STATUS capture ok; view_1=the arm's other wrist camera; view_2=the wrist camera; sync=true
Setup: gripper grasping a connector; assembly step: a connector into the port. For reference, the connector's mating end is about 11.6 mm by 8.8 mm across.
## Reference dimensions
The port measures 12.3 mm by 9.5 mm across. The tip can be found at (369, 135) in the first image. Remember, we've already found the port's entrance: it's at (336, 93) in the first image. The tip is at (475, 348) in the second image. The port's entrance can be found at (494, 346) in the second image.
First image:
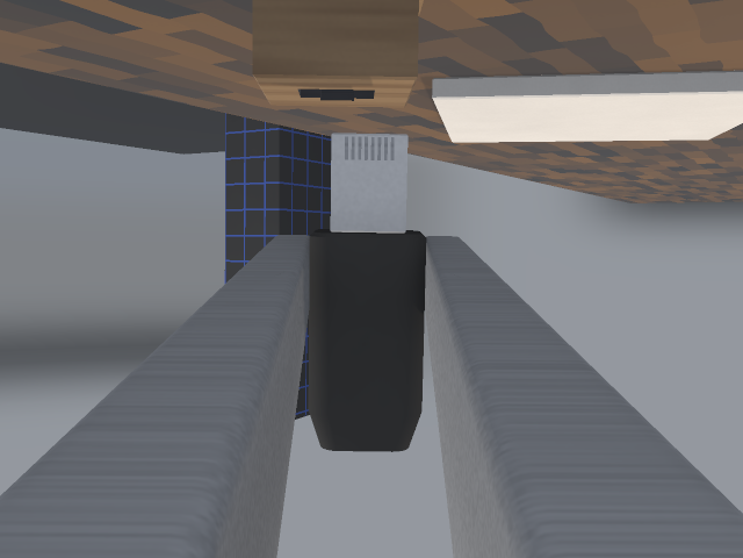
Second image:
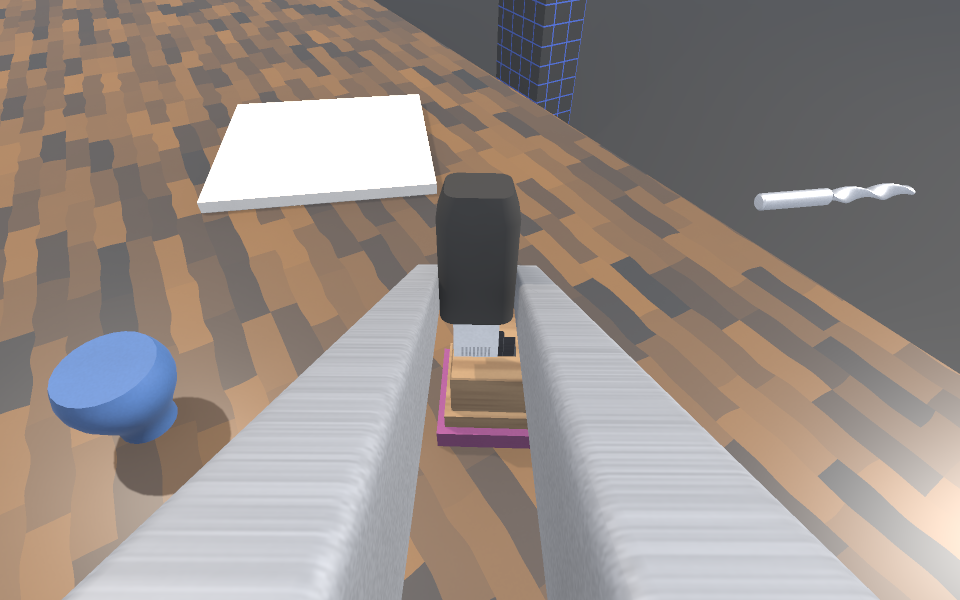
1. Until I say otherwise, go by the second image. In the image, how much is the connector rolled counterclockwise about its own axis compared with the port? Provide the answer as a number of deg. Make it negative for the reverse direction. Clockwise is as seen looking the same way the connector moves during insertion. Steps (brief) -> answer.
Across its tip, its midline runs from (454, 348) to (497, 348)
Matched to the port, that would run from (454, 347) to (497, 348)
So it's rolled about 1° counterclockwise
=> 1
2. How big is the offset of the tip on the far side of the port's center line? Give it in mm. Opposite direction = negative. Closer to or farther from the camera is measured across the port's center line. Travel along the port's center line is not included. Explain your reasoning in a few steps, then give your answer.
The second image: tip at (475, 348), port at (494, 346)
The first image: tip at (369, 135), port at (336, 93)
Let g be the gap along the axis, d the offset away from the second image's camera, and s the offset to the right in the second image
s ≈ -5.2 mm
In the second image it looks -0.8 mm out along the axis: 0.64 g + 0.77 d + 0.02 s = -0.8
In the first image it looks 6.1 mm out along the axis: 0.98 g + 0.19 d = 6.1
Solving: g = 7.6 mm, d = -7.2 mm
=> -7.2
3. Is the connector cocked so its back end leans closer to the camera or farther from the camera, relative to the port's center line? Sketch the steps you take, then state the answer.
If it were straight, the connector would be seen about 39° from end-on
It's seen about 43° from end-on
Its back end leans 43 - 39 = 4° farther from the camera, so its tip points closer to the camera
=> farther
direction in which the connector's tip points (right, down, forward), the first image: [0.02, -0.99, -0.12]
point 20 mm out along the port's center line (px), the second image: (497, 297)
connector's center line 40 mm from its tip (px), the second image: (478, 222)
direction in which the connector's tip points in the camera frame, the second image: [-0.02, 0.76, 0.65]
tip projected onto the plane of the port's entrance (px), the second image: (475, 365)
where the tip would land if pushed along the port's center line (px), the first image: (370, 85)
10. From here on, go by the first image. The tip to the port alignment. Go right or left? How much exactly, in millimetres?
left, 5.3 mm
